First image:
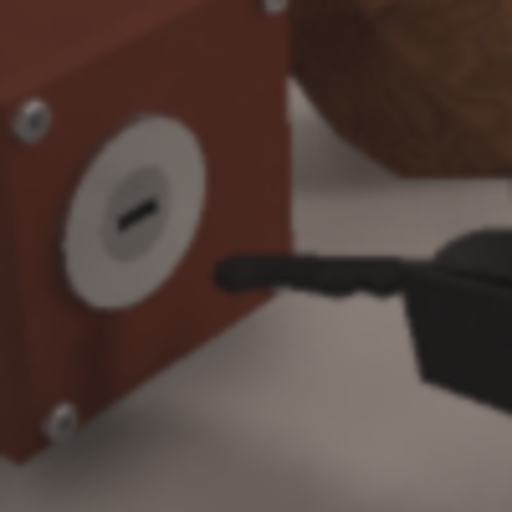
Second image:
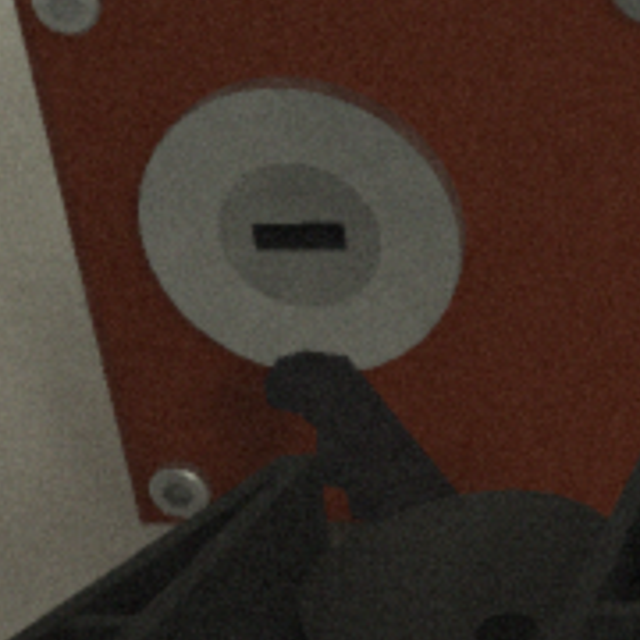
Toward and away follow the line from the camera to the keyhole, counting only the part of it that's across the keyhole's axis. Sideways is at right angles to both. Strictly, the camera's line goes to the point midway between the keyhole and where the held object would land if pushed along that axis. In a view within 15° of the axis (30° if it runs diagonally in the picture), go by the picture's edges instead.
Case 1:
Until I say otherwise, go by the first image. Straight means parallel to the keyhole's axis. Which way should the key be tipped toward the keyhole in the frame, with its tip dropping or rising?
rising
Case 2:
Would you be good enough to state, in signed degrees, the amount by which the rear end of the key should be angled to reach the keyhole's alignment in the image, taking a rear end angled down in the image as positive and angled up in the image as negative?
+22.1°
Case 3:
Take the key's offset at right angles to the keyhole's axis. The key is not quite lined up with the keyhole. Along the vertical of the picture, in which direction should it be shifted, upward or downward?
Upward
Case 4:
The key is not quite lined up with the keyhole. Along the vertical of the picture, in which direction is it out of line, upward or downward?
Downward
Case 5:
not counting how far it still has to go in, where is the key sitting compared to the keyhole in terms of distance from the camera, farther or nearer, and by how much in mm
farther, 4.7 mm
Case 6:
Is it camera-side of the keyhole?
No.
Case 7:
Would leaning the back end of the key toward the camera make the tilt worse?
No
